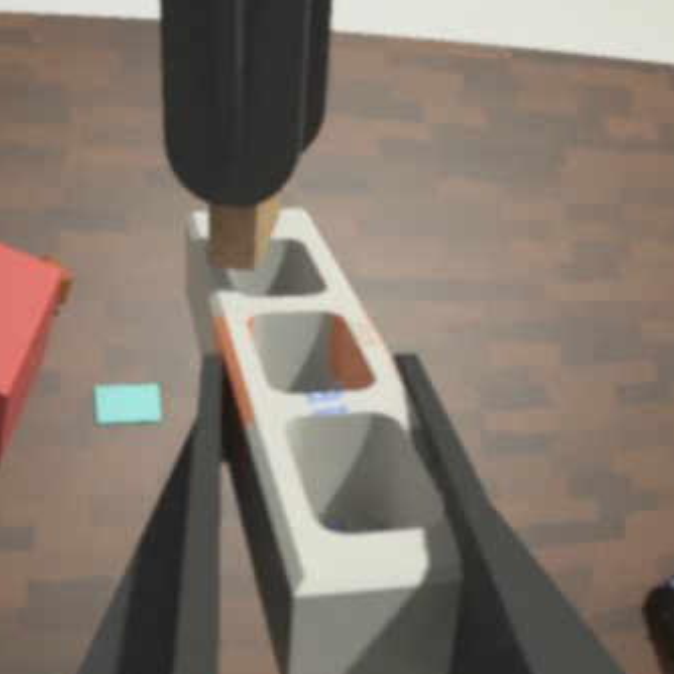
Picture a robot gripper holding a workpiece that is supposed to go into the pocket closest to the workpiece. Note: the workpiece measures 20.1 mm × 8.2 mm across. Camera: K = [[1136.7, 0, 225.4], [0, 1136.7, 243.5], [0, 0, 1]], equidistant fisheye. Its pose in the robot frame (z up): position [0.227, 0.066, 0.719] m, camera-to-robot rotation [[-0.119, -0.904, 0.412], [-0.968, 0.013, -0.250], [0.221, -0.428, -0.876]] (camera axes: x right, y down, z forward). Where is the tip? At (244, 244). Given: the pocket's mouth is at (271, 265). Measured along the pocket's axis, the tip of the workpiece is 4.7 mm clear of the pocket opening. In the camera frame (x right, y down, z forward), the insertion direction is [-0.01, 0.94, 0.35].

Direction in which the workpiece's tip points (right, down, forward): [-0.03, 0.89, 0.46]
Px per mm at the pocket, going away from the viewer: 2.1
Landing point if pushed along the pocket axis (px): (243, 270)
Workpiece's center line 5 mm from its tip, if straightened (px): (244, 217)
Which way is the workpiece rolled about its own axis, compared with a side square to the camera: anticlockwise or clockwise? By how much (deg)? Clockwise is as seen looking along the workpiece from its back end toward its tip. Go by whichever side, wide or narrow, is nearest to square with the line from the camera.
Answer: Clockwise, 11.8°
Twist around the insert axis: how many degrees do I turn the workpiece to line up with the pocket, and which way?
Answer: 20.9°, counterclockwise
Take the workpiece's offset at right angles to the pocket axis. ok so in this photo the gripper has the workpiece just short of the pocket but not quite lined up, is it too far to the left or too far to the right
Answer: too far to the left
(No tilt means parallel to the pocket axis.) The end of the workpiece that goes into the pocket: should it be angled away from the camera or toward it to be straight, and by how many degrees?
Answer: Toward the camera, 6.7°
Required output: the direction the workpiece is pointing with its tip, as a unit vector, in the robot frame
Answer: [-0.61, -0.07, -0.79]
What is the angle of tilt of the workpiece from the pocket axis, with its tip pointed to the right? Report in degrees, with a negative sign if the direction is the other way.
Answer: -1.5
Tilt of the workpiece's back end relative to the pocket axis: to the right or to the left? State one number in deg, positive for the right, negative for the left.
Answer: 1.5
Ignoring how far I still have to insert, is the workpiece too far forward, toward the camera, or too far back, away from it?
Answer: It's too far forward.
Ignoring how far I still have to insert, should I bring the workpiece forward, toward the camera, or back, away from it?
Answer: I should bring it back.
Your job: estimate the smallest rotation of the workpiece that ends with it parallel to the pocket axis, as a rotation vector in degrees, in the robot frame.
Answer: [0, 7, -1]
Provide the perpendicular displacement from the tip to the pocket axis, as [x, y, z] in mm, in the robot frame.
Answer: [1.0, -5.3, -0.5]
